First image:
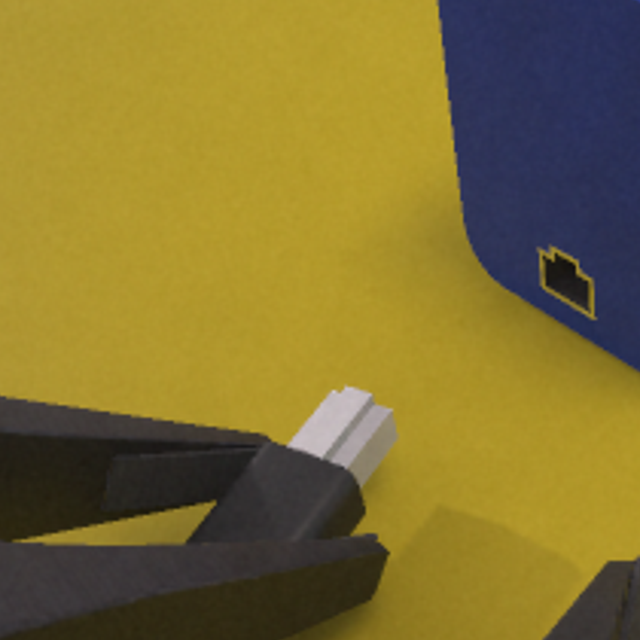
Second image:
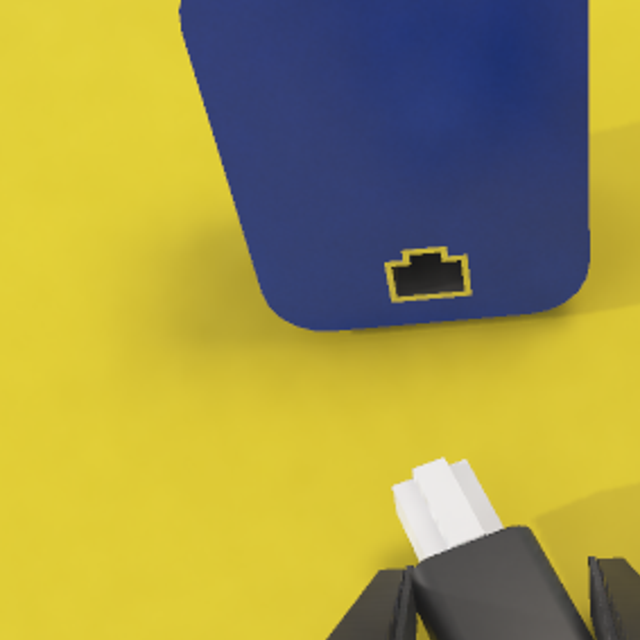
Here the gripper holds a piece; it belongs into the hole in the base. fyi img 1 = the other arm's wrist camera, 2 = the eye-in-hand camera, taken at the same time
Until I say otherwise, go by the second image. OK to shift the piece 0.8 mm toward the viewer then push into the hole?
No. Tilt the piece's back end 21.3° to the left, pivoting on its leading end. Then make that move, and push it straight in.
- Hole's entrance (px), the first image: [566, 283]
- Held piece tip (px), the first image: [366, 413]
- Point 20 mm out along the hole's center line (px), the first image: [482, 335]
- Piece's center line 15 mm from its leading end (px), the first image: [316, 477]
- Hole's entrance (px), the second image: [428, 278]
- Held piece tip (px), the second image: [430, 485]
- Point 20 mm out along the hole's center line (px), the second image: [429, 360]
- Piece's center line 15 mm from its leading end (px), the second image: [470, 563]
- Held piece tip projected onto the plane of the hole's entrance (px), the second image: [429, 282]
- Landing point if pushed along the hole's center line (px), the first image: [567, 287]
